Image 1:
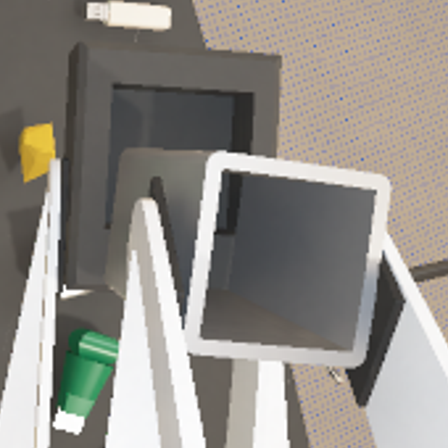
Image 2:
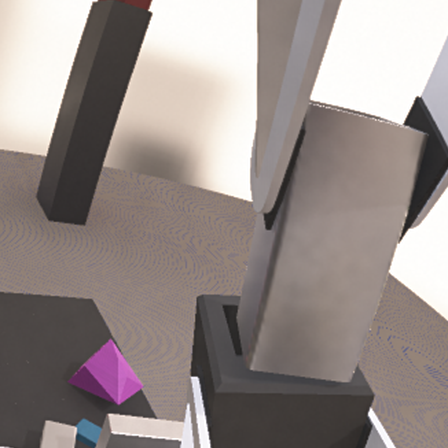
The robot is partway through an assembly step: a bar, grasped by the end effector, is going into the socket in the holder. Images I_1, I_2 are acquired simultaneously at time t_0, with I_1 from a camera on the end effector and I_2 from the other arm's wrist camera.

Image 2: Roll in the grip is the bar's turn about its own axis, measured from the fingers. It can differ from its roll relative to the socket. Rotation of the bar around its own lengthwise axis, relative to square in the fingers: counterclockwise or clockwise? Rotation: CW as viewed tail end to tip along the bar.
Clockwise
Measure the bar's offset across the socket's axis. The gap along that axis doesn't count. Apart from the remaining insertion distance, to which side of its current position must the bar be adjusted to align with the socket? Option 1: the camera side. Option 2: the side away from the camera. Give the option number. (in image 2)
2
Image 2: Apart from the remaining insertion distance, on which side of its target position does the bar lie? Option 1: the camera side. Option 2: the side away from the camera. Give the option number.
1
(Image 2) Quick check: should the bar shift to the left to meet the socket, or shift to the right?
It should shift to the left.
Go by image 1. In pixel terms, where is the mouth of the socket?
x=180, y=160
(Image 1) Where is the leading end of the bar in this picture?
x=180, y=225
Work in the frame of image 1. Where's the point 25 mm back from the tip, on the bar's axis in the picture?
x=213, y=236
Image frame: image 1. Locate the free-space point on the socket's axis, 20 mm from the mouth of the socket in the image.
x=199, y=162
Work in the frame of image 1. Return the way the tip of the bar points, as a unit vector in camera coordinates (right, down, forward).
[-0.10, -0.08, 0.99]
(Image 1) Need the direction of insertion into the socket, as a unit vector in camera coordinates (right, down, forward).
[-0.03, -0.08, 1.00]
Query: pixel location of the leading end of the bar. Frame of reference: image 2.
x=291, y=346
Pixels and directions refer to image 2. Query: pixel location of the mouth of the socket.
x=278, y=330
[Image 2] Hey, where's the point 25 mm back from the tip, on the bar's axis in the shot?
x=313, y=266
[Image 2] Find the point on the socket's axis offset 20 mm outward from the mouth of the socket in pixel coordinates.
x=289, y=271
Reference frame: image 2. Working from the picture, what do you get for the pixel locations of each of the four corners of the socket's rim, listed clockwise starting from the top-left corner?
x=221, y=304, x=312, y=309, x=341, y=360, x=236, y=357
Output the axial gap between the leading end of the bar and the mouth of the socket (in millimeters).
3.2
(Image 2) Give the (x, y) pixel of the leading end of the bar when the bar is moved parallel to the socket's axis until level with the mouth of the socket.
x=289, y=355
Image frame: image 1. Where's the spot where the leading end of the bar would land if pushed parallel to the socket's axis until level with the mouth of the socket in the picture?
x=177, y=224
